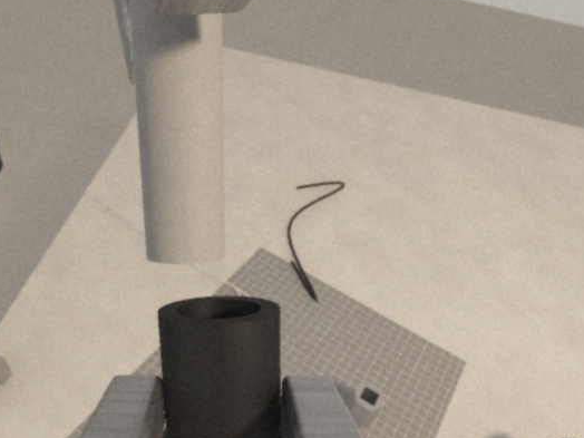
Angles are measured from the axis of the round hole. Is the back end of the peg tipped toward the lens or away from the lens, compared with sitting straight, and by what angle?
Toward the lens, 3°

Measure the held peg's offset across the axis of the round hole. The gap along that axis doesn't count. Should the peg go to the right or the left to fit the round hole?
It should go to the right.
